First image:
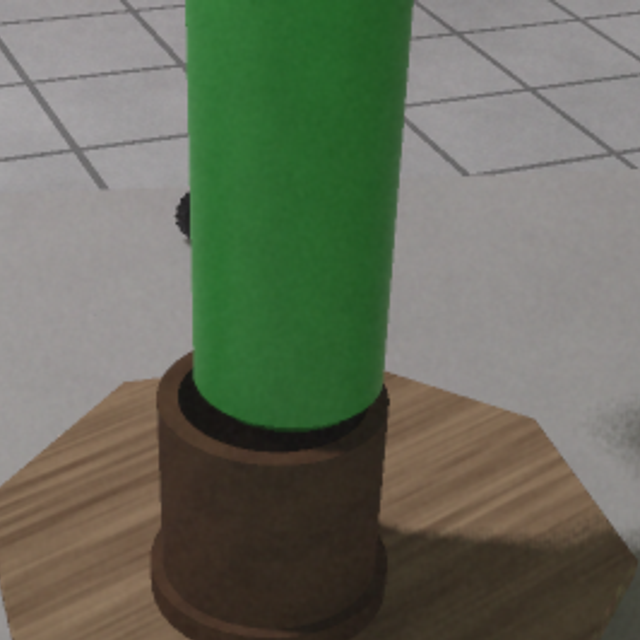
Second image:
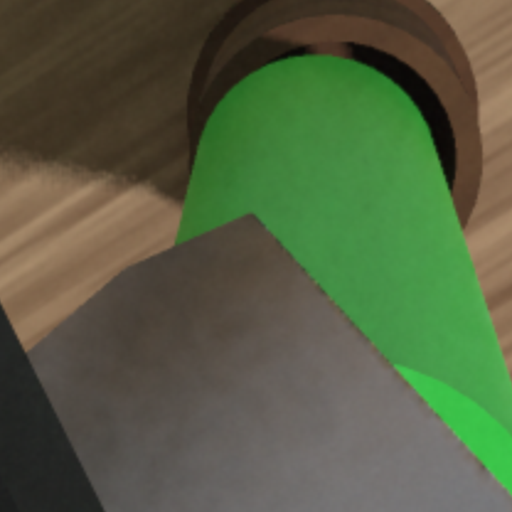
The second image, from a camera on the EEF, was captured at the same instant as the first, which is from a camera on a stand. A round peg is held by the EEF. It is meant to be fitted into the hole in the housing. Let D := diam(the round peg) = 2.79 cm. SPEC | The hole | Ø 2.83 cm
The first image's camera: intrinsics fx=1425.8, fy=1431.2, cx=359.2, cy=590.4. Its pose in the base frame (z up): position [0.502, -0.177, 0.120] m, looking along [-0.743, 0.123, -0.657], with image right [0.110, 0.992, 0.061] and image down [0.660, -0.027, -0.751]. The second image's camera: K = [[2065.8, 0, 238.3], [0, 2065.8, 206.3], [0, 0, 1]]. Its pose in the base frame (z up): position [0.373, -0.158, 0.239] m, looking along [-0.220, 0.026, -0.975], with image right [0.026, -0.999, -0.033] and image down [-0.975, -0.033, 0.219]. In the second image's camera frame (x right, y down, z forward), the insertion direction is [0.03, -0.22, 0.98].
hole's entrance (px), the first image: (273, 396)
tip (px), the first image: (288, 385)
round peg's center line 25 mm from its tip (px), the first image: (293, 229)
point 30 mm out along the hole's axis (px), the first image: (278, 207)
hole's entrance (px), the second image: (335, 161)
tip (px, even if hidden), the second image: (315, 171)
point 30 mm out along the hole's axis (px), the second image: (339, 219)
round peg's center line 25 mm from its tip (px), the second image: (317, 220)
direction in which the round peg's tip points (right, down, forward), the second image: [0.03, -0.22, 0.97]
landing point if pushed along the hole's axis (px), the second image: (315, 169)
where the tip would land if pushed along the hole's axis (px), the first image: (288, 392)

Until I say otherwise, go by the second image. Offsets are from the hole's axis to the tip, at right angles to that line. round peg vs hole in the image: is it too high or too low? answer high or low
low

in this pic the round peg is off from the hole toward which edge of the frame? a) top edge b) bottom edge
b

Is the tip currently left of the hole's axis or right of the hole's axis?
left

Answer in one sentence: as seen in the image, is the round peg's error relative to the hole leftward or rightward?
Its error is leftward.

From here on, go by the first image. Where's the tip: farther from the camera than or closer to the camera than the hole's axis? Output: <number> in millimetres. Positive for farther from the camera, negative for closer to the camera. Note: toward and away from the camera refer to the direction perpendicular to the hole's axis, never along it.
1.2

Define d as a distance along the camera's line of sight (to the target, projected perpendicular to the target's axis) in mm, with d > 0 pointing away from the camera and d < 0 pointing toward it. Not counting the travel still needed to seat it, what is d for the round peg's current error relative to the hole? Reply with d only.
1.2
